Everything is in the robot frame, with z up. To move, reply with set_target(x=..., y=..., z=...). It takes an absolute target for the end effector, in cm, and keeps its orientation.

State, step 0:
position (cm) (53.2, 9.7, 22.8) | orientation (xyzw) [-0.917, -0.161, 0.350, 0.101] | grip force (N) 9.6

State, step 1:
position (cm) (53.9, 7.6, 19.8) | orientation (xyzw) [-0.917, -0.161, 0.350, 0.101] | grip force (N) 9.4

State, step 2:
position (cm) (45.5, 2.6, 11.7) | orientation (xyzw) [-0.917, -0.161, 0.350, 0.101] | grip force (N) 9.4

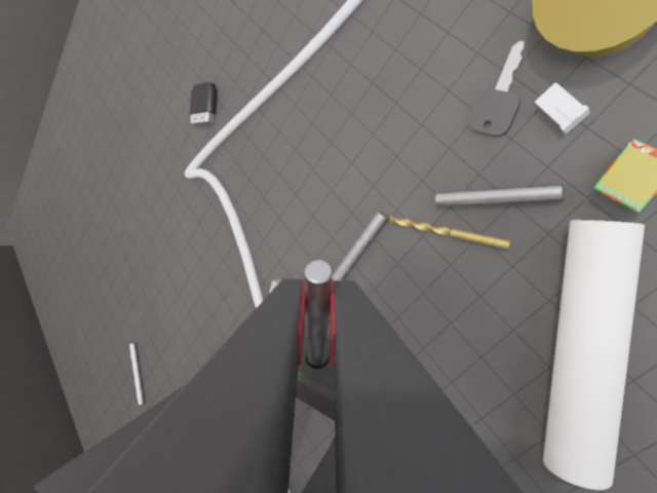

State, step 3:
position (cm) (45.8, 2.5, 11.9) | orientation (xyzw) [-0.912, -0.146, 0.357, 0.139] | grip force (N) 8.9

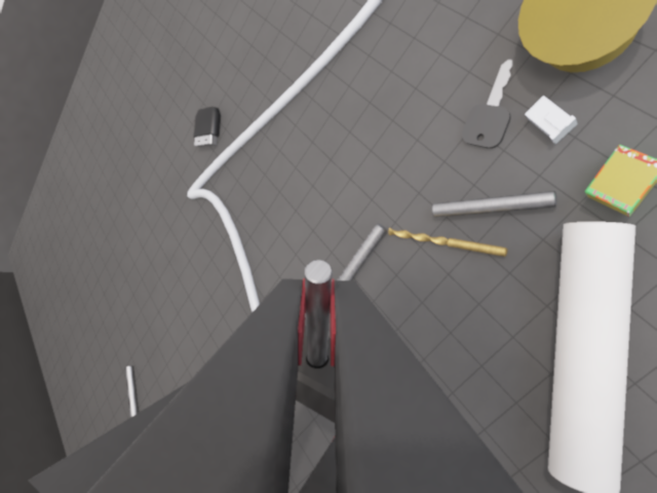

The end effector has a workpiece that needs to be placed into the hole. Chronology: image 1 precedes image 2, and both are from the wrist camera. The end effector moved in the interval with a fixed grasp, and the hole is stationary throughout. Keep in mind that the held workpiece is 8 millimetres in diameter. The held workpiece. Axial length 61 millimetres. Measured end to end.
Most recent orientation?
[-0.912, -0.146, 0.357, 0.139]
